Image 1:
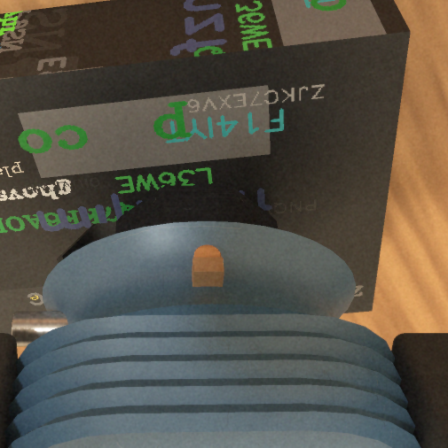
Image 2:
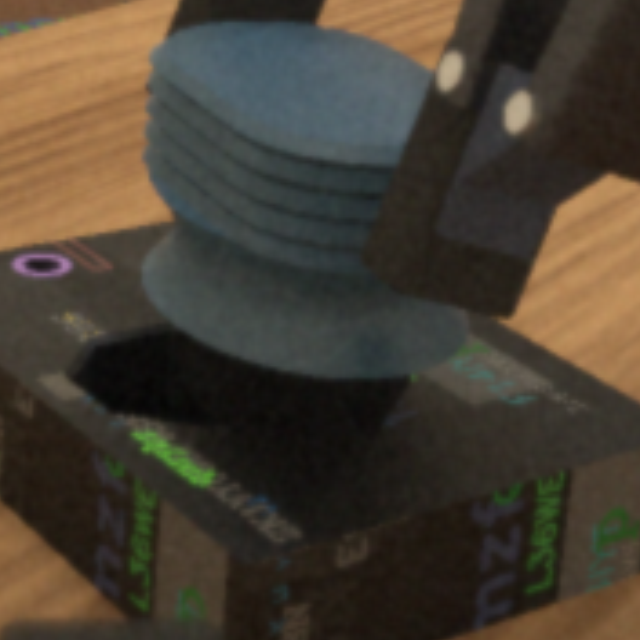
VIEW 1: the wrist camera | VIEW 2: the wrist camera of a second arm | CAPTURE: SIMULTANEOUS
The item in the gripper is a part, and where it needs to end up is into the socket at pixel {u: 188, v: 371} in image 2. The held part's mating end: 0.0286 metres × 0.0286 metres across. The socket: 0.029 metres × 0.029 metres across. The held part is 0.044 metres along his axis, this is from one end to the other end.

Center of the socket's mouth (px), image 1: (140, 271)
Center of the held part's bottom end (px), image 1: (194, 235)
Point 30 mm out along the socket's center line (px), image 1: (139, 422)
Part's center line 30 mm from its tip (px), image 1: (205, 390)
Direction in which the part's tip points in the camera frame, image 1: [-0.02, -0.66, 0.75]
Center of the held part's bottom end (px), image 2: (295, 390)
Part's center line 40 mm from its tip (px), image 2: (319, 103)
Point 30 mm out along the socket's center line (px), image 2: (203, 160)
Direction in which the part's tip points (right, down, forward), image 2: [-0.10, 0.97, 0.23]
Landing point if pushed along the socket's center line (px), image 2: (295, 391)
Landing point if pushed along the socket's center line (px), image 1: (194, 235)

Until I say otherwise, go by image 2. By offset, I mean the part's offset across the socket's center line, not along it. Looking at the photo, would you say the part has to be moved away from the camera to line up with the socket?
Yes

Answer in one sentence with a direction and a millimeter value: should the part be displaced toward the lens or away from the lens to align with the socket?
It should be displaced 4.1 mm away from the lens.

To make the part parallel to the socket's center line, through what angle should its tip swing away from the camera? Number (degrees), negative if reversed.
0

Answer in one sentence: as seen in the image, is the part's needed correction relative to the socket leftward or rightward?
Its needed correction is leftward.
